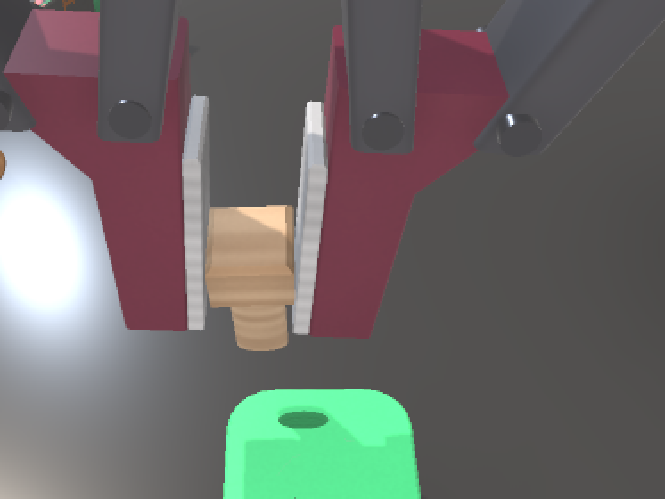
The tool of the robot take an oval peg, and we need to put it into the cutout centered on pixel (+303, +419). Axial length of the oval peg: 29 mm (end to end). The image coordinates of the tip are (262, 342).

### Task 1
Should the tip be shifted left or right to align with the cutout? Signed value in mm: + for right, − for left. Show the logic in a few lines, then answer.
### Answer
Tip at (262, 342), cutout at (303, 419)
Gap along the axis ≈ 12.6 mm
Pushed straight in, it lands at (265, 388)
Its miss has a component of 36.7 px left
Scale that way ≈ 5.68 px/mm
Offset = 36.7 / 5.68 = 6.5 mm
Answer: 6.5

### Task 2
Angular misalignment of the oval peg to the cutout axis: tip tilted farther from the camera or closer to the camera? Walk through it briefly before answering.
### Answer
If it were straight, the oval peg would be seen about 41° from end-on
It's seen about 30° from end-on
Its rear end leans 41 - 30 = 11° closer to the camera, so its tip points farther from the camera
Answer: Farther

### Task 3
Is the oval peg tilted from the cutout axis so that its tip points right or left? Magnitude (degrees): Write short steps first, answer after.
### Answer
Tip at (262, 342)
20 mm back along its center line: (254, 274)
If it were straight, that would be at (257, 255)
The difference has a component of 3.3 px left
At about 6.73 px/mm, that's 3.3 / 6.73 = 0.5 mm
Its rear end leans asin(0.5 / 20) = 1° that way, so its tip points right
Answer: Right, 1°

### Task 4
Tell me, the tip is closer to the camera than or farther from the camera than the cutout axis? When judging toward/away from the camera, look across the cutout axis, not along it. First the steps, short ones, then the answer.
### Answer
Tip at (262, 342), cutout at (303, 419)
Gap along the axis ≈ 12.6 mm
Pushed straight in, it lands at (265, 388)
Its miss has a component of 32.6 px farther from the camera
Scale that way ≈ 4.6 px/mm
Offset = 32.6 / 4.6 = 7.1 mm
Answer: Farther
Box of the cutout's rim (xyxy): [278, 411, 328, 428]
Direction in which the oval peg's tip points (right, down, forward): [0.05, 0.54, 0.84]
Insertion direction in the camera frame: [0.03, 0.68, 0.73]
